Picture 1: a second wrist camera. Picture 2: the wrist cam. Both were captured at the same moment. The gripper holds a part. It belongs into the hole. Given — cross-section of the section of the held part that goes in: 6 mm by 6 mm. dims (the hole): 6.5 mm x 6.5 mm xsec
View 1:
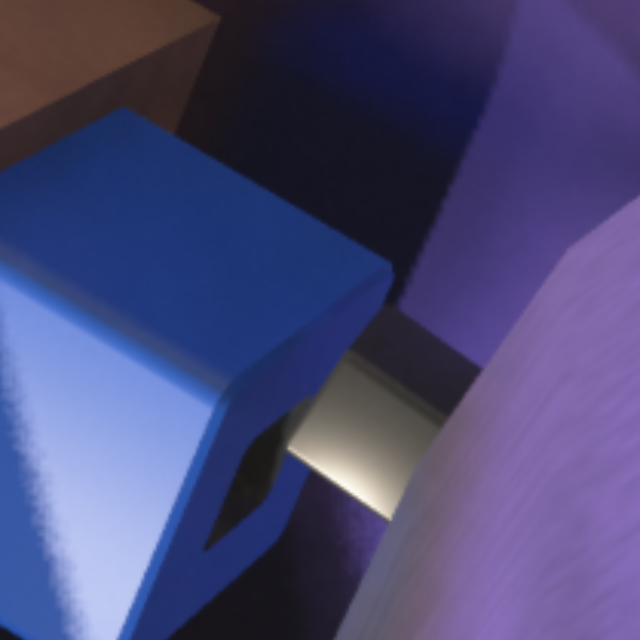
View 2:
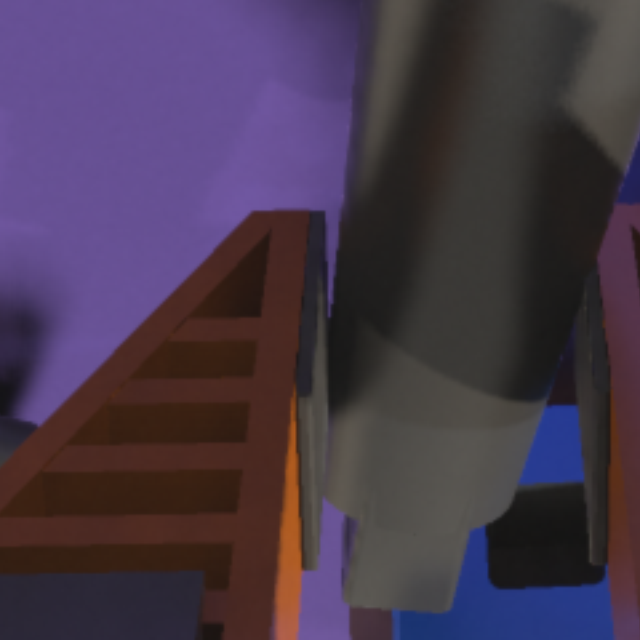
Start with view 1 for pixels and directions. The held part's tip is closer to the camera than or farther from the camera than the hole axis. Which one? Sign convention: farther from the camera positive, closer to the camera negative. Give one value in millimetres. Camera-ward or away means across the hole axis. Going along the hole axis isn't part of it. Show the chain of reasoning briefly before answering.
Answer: View 1: tip at (333, 373), hole at (257, 472)
View 2: tip at (396, 565), hole at (544, 534)
Let g be the gap along the axis, d the offset away from view 1's camera, and s the offset downward in view 1
s ≈ -5.4 mm
In view 1 it looks 0.5 mm out along the axis: 0.97 g + 0.23 d = 0.5
In view 2 it looks -1.9 mm out along the axis: 0.51 g + 0.76 d - 0.4 s = -1.9
Solving: g = 2.1 mm, d = -6.8 mm
So: -6.8
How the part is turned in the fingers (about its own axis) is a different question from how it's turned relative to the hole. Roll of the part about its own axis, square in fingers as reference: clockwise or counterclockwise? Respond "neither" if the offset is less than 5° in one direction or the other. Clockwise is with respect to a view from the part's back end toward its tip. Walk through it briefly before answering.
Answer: Across its tip, its midline runs from (299, 422) to (368, 322)
Square in the fingers, that would run from (299, 422) to (368, 322)
So it's rolled about 0°
So: neither
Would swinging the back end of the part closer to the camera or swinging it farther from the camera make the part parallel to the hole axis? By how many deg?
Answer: closer, 11°
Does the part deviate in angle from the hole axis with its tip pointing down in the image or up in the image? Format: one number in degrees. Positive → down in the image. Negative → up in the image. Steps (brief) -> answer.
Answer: Tip at (333, 373)
10 mm back along its center line: (522, 506)
If it were straight, that would be at (529, 490)
The difference has a component of 16.8 px down in the image
At about 23.58 px/mm, that's 16.8 / 23.58 = 0.7 mm
Its back end leans asin(0.7 / 10) = 4° that way, so its tip points up in the image
So: -4
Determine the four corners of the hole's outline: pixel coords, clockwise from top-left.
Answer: (248, 443), (314, 389), (267, 500), (199, 557)
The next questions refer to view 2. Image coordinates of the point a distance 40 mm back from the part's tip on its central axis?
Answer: (520, 6)
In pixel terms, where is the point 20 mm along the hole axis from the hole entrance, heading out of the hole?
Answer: (550, 324)
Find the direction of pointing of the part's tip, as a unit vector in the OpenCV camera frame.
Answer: [-0.16, 0.80, 0.58]
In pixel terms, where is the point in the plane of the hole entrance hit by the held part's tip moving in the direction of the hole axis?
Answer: (397, 586)
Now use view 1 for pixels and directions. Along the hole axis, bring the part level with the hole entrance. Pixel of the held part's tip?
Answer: (292, 348)
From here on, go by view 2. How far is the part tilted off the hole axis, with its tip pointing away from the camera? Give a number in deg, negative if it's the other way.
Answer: -8
